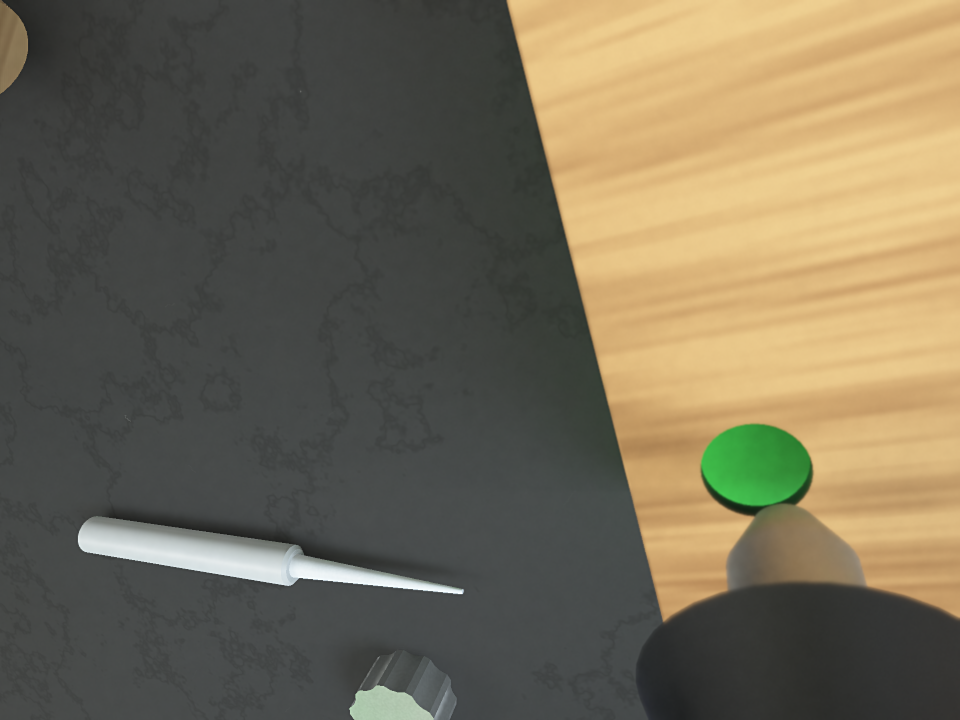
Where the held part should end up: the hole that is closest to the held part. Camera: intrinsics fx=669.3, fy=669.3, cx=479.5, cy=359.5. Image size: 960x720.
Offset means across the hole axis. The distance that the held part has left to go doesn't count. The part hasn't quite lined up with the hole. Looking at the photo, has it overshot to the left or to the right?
It has overshot to the right.
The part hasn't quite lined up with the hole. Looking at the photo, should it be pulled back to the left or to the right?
It should be pulled back to the left.
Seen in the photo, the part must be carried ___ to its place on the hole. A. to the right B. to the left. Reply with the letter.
B
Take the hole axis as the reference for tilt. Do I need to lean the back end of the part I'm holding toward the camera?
Yes.
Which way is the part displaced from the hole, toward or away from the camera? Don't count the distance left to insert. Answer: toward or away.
away
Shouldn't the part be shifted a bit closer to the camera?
Yes
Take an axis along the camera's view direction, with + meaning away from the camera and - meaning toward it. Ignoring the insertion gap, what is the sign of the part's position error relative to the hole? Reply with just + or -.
+
